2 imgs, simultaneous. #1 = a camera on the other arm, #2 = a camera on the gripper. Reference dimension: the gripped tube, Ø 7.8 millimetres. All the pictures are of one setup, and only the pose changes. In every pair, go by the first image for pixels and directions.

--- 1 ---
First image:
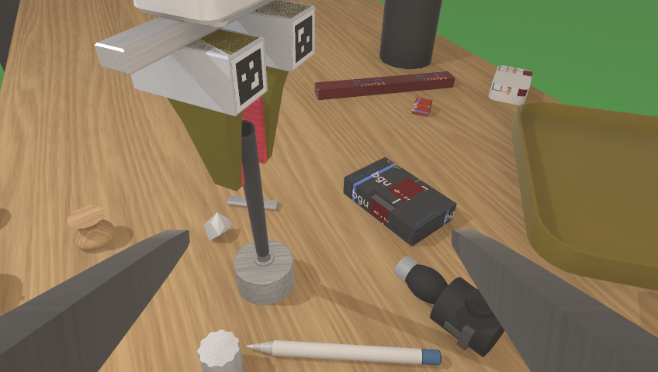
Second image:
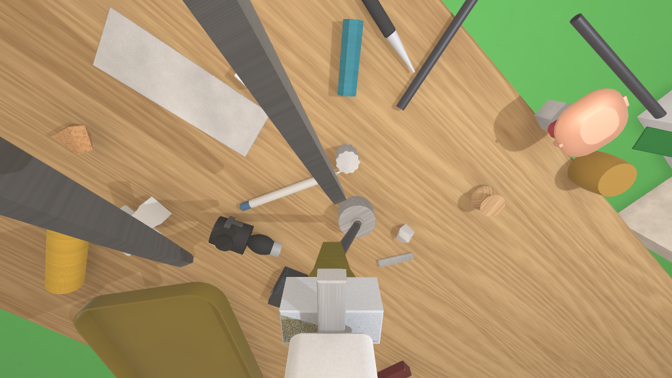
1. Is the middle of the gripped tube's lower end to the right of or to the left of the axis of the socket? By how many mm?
0.4 mm left
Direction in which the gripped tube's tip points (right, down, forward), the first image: [-0.09, 0.46, 0.89]

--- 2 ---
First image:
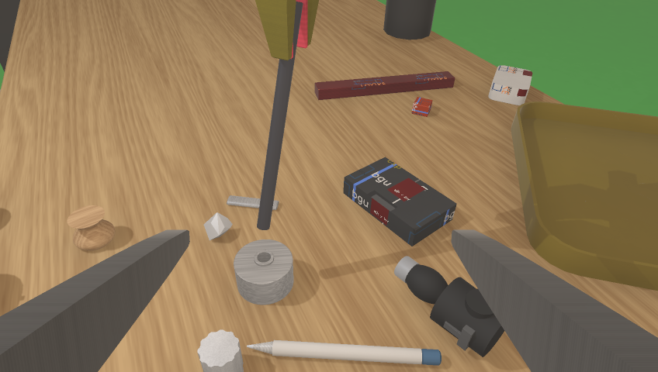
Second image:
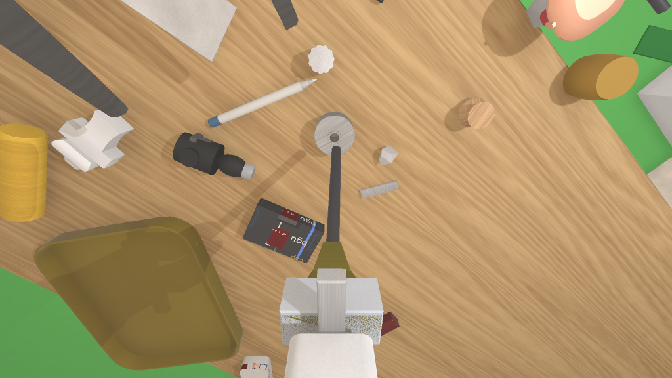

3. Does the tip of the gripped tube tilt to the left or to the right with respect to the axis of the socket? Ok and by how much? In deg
12° left

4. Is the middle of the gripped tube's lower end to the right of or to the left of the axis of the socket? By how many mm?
1.4 mm right
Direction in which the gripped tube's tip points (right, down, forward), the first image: [-0.18, 0.90, 0.39]

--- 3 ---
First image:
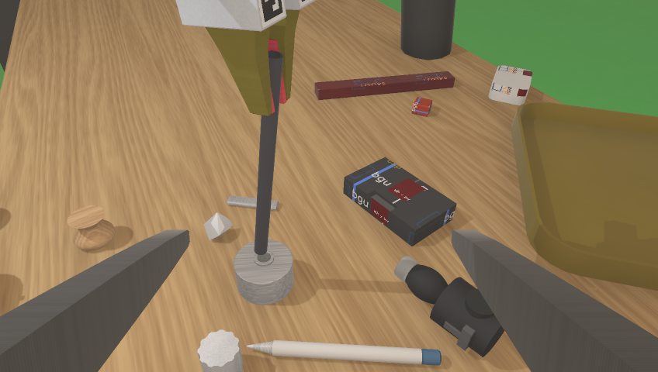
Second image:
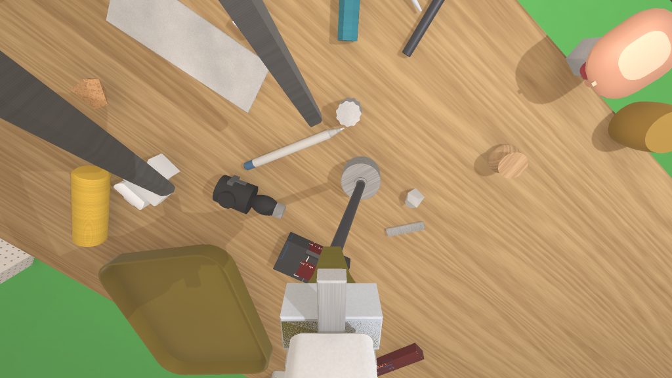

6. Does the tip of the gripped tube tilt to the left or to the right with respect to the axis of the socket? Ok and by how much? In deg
6° left

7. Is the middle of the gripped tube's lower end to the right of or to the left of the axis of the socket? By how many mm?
1.5 mm left
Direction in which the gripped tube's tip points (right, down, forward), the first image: [-0.15, 0.73, 0.67]
